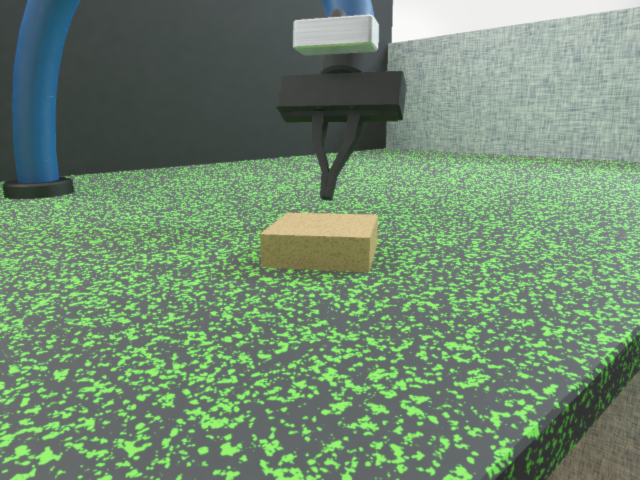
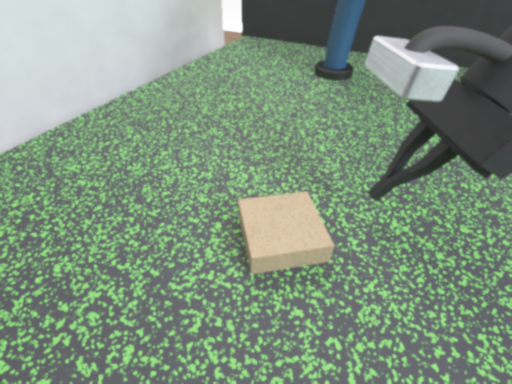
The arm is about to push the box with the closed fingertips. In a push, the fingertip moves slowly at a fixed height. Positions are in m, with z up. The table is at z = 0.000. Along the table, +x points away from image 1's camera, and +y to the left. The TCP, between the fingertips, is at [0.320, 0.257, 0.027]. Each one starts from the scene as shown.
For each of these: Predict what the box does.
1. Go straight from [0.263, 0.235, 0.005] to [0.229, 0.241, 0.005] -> It slides, and turns clockwise by about 10° (seen from above).
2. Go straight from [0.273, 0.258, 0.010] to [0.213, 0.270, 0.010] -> It slides, and turns counterclockwise by about 10° (seen from above).
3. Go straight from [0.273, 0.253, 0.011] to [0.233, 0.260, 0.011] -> It slides along with almost no turn.
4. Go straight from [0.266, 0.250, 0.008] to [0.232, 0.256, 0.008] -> It slides along with almost no turn.
